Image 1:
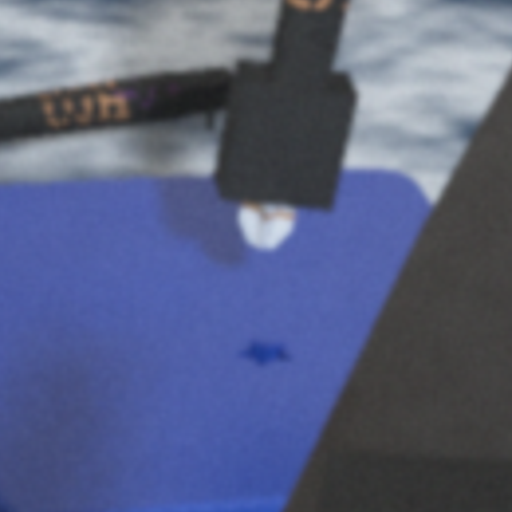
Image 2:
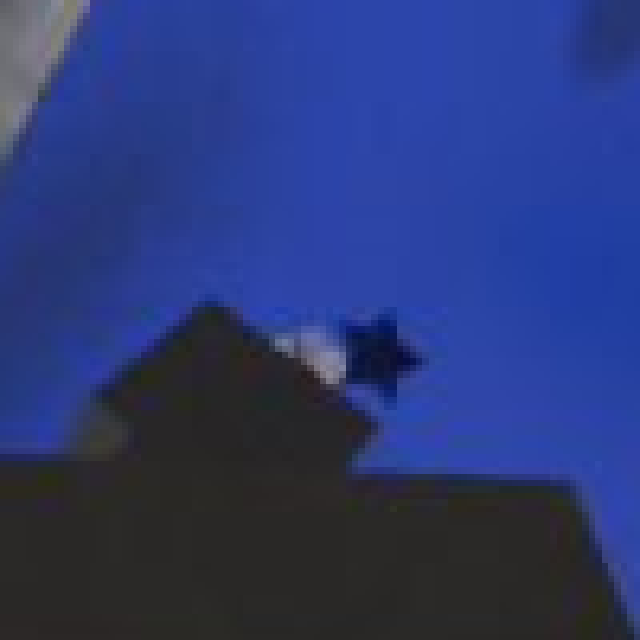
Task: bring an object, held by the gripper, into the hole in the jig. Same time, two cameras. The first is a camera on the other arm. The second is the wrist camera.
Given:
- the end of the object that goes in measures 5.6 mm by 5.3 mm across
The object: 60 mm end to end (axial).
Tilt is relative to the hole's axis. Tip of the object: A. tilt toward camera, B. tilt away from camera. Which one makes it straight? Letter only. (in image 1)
A
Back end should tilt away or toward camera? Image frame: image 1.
away
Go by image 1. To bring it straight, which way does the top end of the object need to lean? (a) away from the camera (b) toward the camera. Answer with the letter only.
a
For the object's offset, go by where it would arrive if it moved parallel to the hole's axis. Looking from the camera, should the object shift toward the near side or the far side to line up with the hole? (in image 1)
Near side
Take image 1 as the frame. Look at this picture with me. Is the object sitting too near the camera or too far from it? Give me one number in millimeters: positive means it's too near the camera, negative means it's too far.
-4.2 mm
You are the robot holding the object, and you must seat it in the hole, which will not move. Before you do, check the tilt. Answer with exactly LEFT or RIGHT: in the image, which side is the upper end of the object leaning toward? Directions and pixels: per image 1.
RIGHT
